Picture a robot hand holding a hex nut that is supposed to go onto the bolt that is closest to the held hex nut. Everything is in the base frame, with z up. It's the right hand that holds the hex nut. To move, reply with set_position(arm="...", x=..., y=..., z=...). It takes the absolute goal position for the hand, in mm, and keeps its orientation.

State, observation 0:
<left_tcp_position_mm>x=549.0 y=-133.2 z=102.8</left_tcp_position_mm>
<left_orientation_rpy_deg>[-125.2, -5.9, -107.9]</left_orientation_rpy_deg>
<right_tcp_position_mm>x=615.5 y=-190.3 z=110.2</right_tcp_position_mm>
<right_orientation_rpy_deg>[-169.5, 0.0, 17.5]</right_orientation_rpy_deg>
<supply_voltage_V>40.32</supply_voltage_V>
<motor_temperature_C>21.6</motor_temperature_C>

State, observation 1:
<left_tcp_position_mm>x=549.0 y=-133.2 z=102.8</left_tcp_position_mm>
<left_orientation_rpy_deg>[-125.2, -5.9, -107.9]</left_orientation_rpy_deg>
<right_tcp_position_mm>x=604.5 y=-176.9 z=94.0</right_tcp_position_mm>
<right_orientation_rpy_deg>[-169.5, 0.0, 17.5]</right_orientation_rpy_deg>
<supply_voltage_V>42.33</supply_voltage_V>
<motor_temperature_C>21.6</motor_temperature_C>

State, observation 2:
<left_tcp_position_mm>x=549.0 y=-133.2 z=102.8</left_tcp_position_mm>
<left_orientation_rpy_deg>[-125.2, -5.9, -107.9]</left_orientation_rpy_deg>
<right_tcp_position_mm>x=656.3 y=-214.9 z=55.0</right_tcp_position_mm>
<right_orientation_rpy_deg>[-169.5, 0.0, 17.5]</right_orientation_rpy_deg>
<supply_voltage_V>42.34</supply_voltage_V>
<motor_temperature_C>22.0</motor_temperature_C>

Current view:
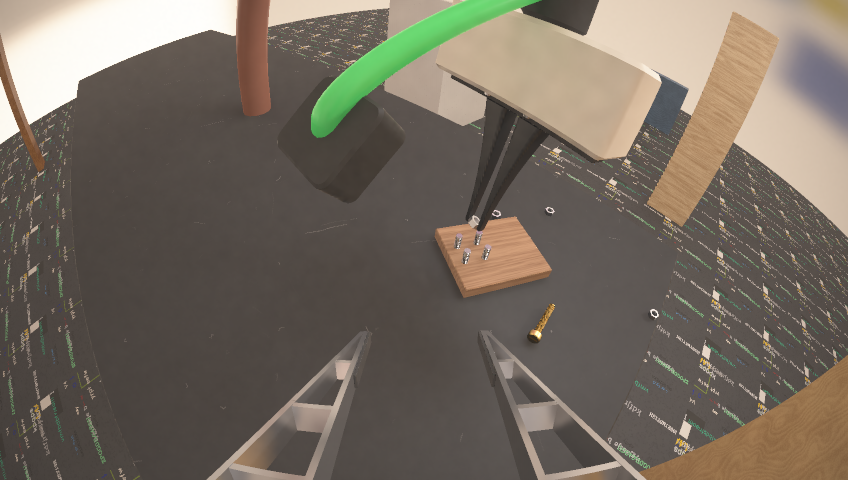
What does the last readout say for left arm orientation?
[-125.2, -5.9, -107.9]
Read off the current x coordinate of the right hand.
656.3
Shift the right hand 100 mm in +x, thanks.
set_position(arm="right", x=756.3, y=-214.9, z=55.0)
